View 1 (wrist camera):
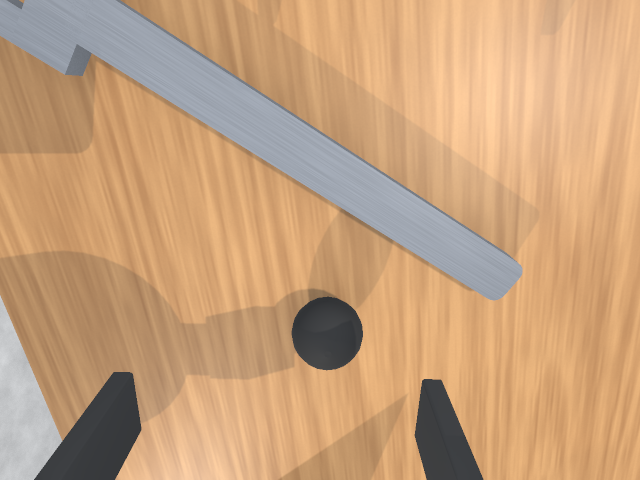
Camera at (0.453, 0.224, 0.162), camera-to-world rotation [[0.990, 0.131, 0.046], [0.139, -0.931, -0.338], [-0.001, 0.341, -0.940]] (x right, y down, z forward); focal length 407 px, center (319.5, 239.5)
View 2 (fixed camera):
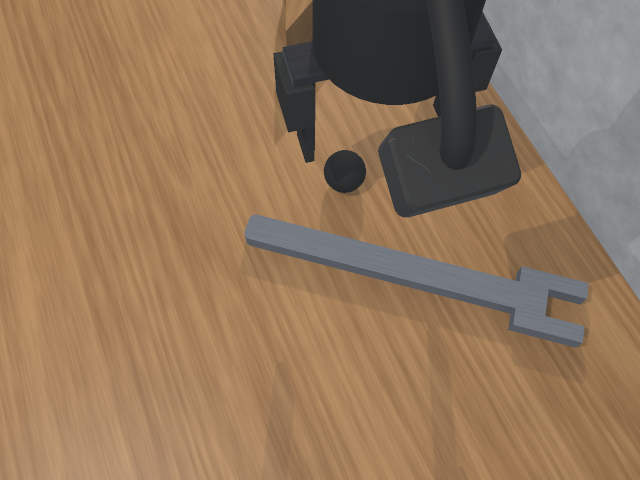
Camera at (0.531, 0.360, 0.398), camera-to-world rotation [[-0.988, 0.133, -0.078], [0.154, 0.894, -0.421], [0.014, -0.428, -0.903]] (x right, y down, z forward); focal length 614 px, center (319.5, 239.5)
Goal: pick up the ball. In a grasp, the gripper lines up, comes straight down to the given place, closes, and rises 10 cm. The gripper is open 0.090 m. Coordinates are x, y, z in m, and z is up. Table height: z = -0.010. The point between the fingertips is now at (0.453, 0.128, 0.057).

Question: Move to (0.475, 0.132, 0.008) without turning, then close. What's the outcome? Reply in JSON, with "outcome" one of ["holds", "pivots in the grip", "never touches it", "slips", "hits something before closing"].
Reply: {"outcome": "holds"}

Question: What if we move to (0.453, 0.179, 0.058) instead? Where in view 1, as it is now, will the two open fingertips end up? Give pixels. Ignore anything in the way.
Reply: (134, 258) and (458, 267)

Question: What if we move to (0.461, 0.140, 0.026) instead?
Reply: (192, 320) and (426, 325)

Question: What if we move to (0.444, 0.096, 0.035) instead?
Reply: (141, 424) and (367, 429)

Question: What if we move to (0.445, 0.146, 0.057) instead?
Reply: (111, 350) and (404, 357)

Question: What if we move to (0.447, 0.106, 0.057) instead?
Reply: (121, 449) and (385, 455)

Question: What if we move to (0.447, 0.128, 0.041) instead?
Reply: (141, 367) and (392, 373)

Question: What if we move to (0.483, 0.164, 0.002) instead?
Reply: (265, 248) and (477, 253)
